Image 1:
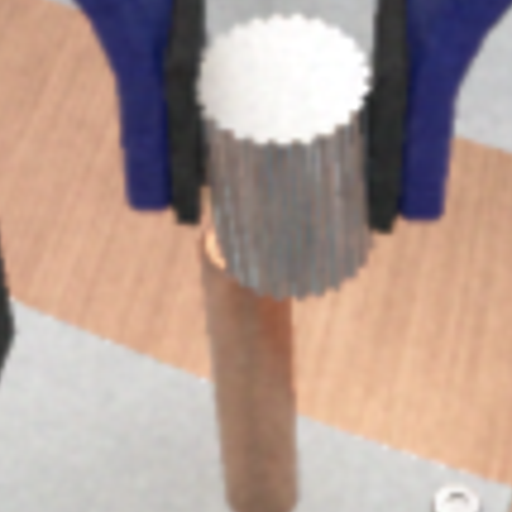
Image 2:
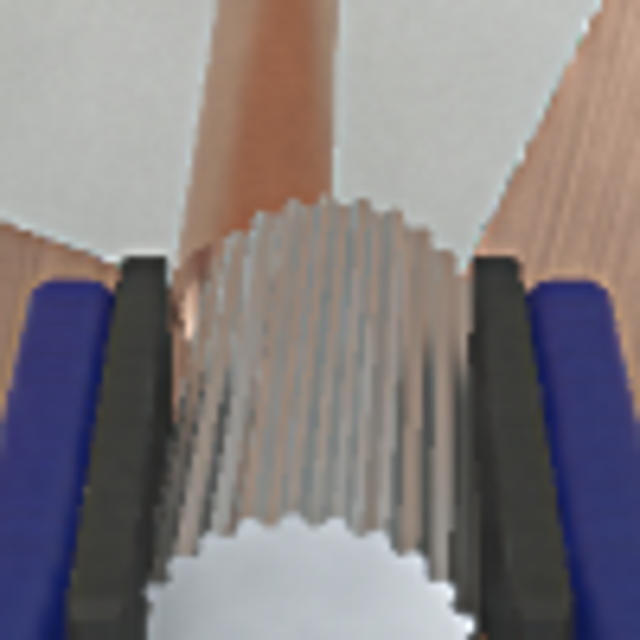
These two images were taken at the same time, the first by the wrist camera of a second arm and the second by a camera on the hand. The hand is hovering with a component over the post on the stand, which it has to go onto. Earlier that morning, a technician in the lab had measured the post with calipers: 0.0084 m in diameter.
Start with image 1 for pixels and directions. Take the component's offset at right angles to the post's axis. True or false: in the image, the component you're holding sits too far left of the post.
False
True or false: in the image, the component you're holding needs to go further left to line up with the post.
True
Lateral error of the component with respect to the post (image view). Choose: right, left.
Right
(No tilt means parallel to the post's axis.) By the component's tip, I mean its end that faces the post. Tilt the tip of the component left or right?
Left
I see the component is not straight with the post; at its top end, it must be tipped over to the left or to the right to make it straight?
It must be tipped to the right.
